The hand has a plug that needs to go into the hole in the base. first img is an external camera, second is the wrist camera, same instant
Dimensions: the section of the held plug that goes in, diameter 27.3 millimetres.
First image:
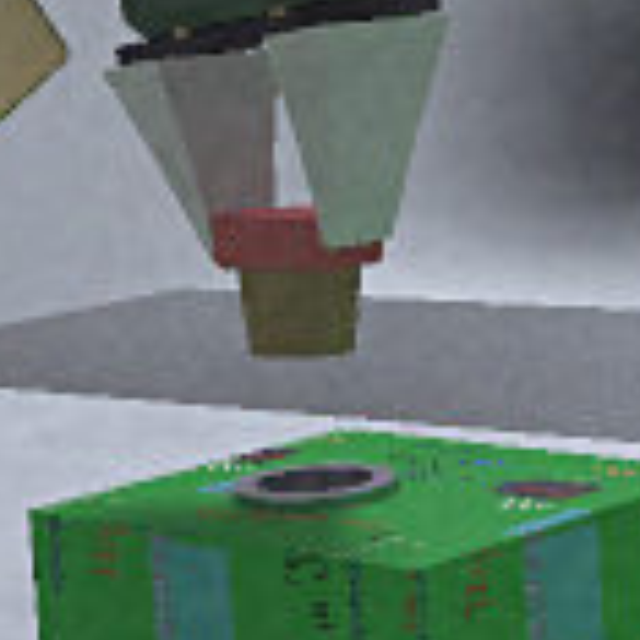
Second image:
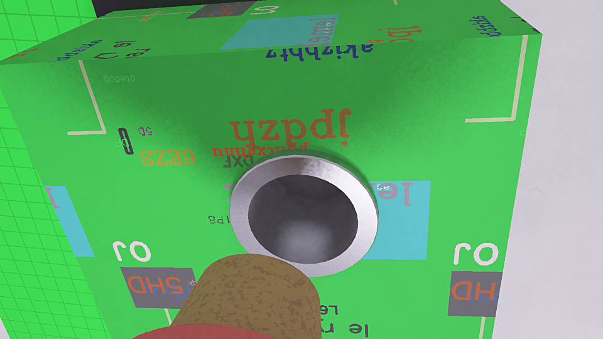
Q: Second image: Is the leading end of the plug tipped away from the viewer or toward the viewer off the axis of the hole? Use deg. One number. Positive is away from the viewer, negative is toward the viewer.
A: -3
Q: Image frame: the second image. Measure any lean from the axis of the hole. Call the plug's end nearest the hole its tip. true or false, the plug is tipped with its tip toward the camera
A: true
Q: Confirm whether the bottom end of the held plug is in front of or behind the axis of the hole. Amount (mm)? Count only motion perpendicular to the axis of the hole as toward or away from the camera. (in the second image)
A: 4 mm in front
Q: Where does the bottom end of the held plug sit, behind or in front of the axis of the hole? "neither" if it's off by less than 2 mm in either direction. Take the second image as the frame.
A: In front
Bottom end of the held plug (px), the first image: (302, 351)
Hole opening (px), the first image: (315, 479)
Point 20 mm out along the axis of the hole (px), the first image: (308, 393)
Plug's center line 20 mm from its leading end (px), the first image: (299, 263)
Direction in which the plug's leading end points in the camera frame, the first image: [0.03, 1.00, 0.08]
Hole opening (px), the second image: (302, 221)
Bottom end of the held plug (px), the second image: (258, 298)
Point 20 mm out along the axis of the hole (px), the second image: (290, 278)
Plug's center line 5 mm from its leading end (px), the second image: (253, 320)
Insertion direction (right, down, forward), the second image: [0.11, -0.51, 0.85]
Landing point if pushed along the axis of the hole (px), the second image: (284, 205)
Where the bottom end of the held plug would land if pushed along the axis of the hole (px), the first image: (311, 485)
